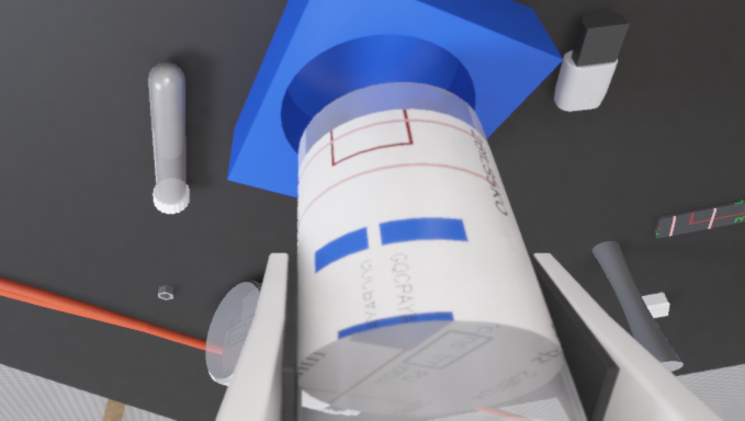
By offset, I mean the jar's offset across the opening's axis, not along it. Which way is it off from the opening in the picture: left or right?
Right
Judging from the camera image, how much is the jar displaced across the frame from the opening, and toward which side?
2 mm toward the right
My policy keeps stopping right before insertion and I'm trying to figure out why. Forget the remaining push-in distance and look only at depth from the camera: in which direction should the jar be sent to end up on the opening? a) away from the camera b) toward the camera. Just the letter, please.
b
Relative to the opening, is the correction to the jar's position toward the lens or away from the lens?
Toward the lens
